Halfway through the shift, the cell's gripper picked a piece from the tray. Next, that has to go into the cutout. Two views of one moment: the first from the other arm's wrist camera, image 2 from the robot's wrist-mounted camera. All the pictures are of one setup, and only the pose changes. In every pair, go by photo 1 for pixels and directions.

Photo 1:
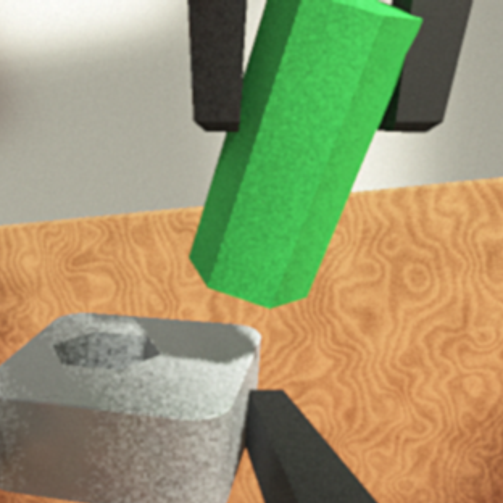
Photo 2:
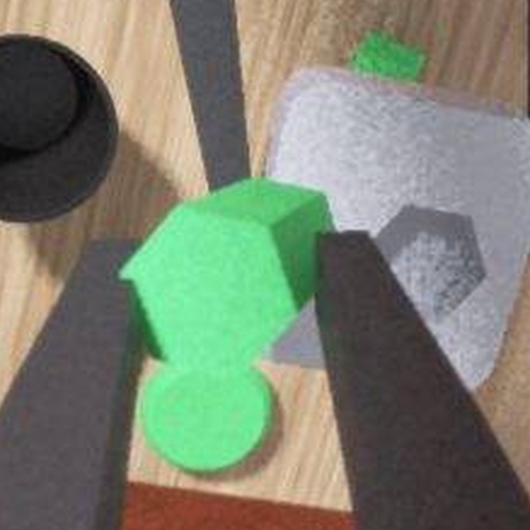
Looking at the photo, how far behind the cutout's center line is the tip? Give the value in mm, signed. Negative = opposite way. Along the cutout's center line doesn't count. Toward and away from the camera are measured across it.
-11.3
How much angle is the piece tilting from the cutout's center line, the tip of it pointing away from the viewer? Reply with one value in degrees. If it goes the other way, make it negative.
10
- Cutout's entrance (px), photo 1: [106, 349]
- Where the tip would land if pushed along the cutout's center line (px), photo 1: [241, 369]

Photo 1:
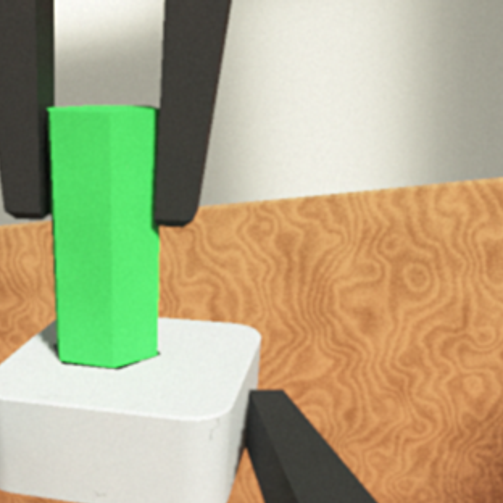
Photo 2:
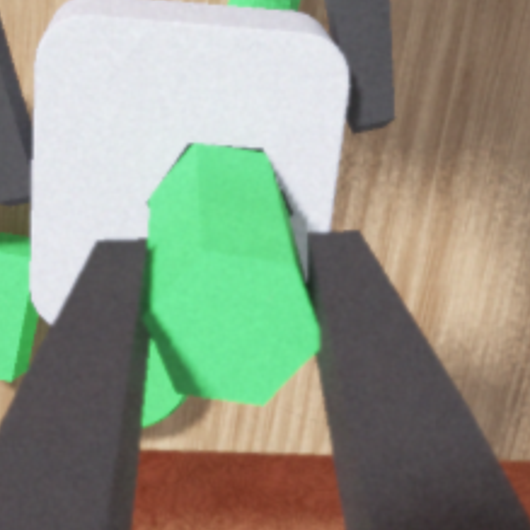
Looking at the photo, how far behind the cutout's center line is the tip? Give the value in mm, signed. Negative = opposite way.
-0.3
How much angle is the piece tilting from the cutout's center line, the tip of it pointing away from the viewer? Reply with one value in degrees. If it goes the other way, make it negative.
-1
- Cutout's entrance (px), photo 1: [106, 349]
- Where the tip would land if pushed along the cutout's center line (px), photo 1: [105, 350]

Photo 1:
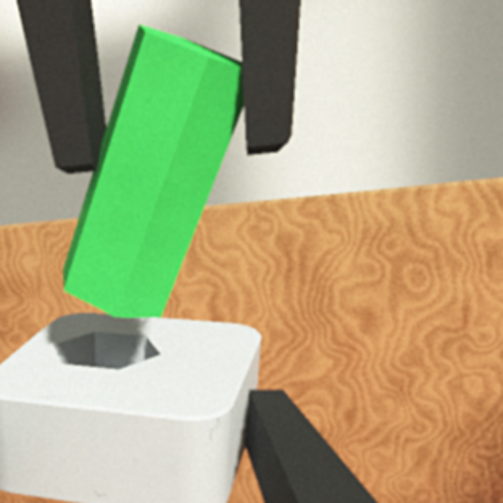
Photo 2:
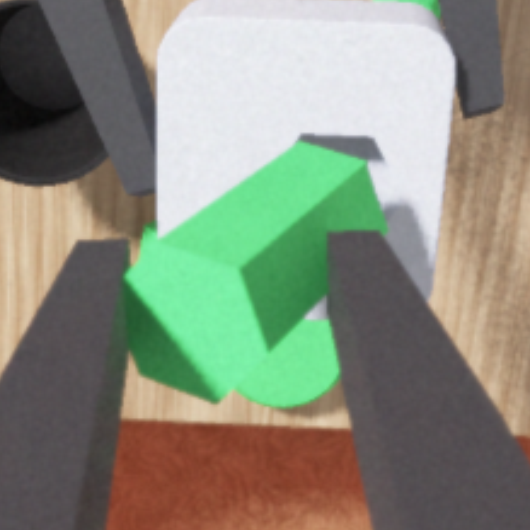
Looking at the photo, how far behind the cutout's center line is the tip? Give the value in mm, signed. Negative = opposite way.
-2.3
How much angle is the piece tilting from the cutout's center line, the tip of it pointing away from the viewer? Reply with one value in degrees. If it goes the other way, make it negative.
6
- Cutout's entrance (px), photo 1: [106, 349]
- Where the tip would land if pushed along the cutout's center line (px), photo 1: [112, 353]

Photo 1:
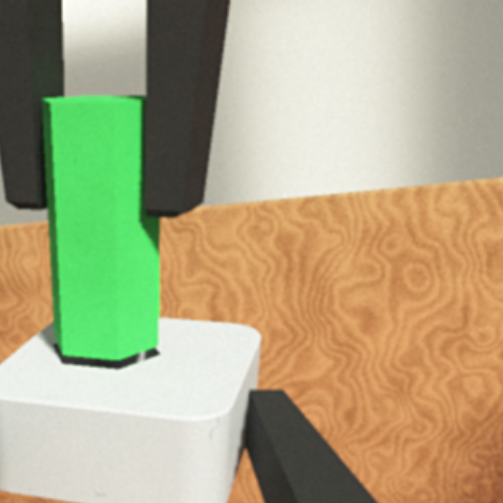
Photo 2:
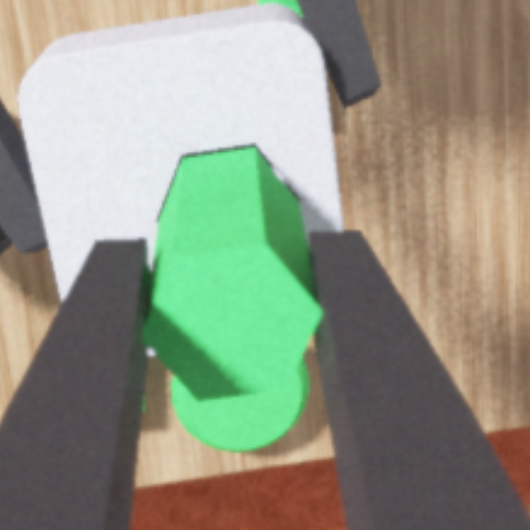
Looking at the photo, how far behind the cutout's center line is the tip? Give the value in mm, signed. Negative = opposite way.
-0.1
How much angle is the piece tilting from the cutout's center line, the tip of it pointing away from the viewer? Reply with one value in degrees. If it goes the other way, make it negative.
0
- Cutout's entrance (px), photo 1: [106, 349]
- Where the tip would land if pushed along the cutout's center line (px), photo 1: [105, 349]

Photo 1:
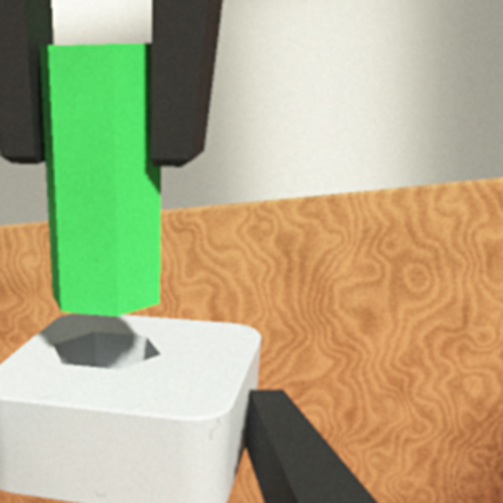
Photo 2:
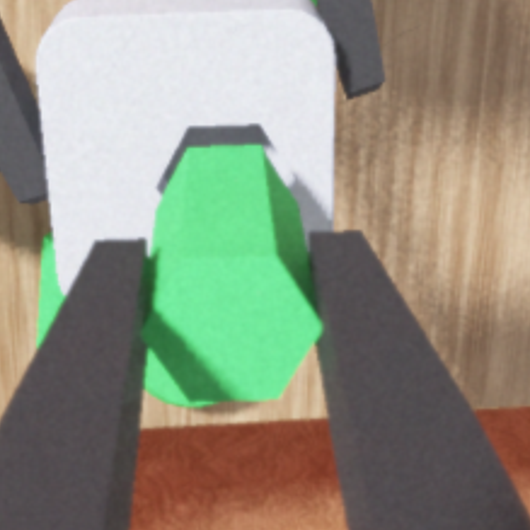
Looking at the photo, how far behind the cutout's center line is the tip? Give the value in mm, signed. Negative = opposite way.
0.0
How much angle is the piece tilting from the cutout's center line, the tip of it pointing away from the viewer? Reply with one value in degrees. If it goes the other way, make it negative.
0
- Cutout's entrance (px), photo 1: [106, 349]
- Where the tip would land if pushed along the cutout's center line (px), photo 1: [106, 349]

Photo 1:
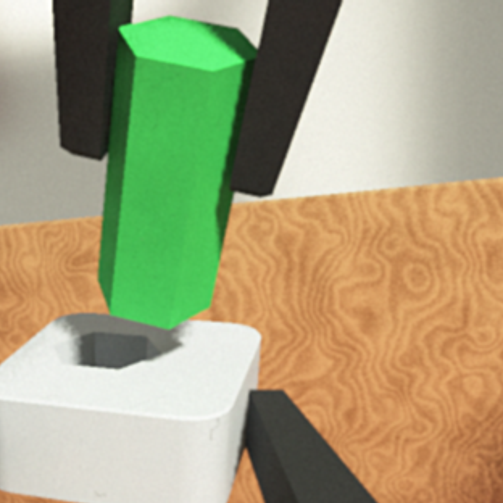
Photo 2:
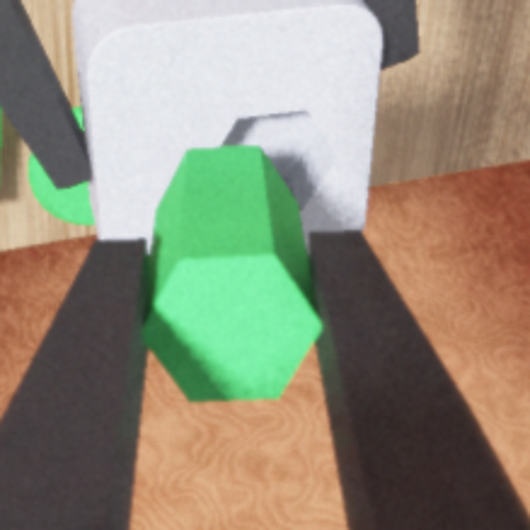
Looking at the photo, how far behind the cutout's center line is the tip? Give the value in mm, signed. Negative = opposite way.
-6.0
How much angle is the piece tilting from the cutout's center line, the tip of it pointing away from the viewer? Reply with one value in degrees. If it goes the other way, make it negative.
19
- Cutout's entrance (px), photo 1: [106, 349]
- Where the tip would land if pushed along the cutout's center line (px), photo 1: [152, 358]
